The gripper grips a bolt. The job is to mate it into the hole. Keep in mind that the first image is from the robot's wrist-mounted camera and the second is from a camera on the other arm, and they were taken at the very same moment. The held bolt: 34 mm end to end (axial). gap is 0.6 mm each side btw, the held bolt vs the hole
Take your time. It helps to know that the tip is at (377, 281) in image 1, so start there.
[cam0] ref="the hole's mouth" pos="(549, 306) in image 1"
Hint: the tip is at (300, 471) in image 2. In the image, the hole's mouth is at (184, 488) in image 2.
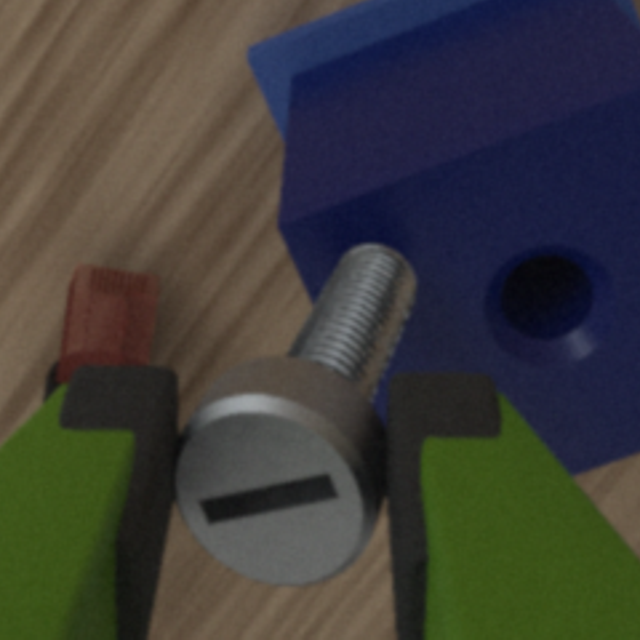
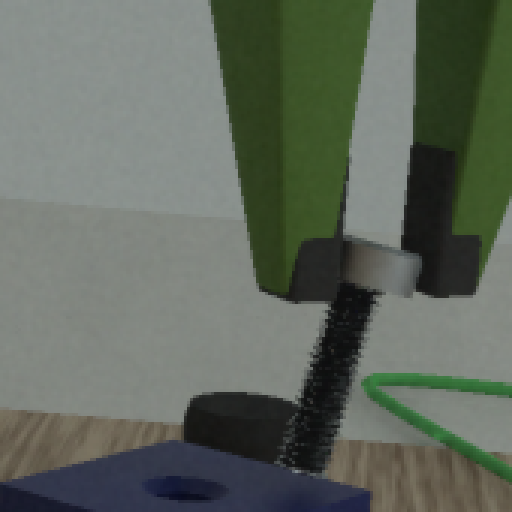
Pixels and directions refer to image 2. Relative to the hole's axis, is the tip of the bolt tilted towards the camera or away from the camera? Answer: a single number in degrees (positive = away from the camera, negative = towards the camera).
-9

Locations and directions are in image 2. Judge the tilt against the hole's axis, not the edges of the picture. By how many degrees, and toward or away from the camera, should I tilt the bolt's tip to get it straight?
9 degrees, away from the camera.

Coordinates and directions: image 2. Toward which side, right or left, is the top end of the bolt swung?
right

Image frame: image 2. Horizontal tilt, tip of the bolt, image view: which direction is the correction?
Right

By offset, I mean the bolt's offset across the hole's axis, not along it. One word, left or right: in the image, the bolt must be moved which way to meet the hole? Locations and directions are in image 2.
left

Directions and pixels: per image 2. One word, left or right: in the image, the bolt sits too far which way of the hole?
right

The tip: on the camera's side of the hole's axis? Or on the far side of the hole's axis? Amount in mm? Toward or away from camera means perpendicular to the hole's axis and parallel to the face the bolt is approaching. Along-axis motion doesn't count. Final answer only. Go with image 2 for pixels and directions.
Far side, 5.9 mm
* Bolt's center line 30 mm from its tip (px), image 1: (285, 464)
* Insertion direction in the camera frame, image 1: [0.01, -0.24, 0.97]
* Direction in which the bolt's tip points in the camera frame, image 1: [0.26, -0.24, 0.93]
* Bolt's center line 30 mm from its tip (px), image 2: (363, 270)
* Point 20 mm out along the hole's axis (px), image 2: (195, 351)
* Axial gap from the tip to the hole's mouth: 2.4 mm
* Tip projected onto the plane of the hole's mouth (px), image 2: (299, 487)
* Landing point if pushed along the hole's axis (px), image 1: (376, 270)
